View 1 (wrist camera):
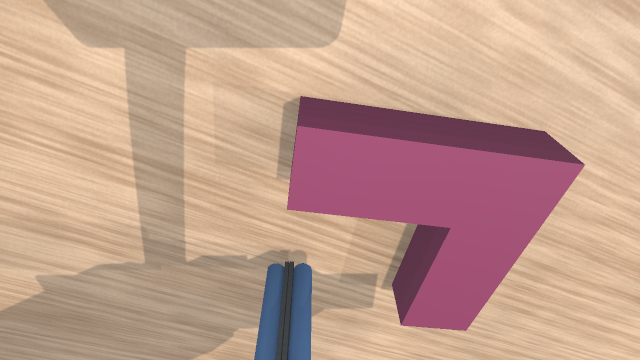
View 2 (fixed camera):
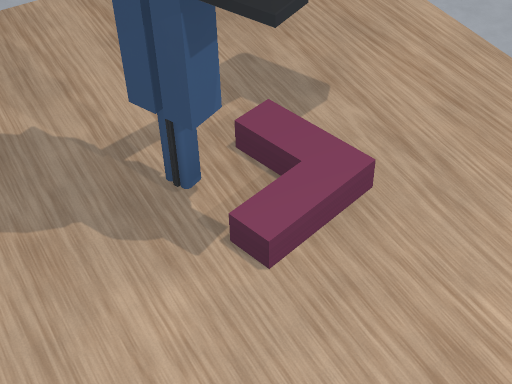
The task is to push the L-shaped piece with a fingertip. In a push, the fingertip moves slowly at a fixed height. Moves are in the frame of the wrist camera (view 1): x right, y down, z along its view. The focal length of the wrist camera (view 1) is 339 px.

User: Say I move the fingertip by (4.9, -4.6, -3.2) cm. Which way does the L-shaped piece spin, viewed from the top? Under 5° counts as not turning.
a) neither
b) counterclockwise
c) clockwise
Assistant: c
